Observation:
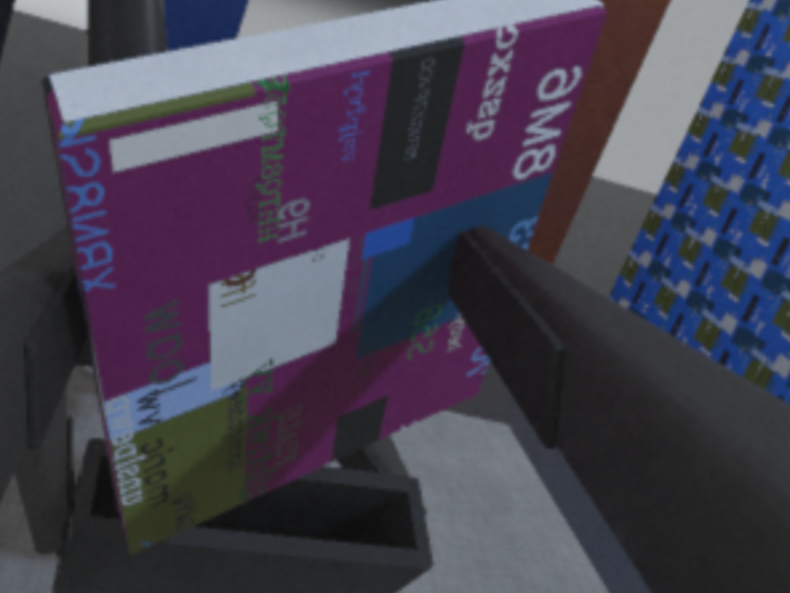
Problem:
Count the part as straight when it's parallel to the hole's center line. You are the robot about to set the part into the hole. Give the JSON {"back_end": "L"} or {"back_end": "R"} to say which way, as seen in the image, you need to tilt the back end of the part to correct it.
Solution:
{"back_end": "R"}
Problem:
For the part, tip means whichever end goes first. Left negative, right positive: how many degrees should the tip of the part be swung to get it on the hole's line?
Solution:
-14°
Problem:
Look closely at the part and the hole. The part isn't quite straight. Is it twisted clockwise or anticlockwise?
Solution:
anticlockwise
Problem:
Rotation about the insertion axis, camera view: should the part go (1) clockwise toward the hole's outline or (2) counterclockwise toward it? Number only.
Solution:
1
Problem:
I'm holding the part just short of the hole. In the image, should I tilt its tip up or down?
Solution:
Up
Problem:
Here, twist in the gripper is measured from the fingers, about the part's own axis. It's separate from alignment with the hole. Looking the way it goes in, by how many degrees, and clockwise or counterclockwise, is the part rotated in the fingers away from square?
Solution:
It's rotated 23° counterclockwise away from square.
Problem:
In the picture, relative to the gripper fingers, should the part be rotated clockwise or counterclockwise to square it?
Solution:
It should be rotated clockwise.
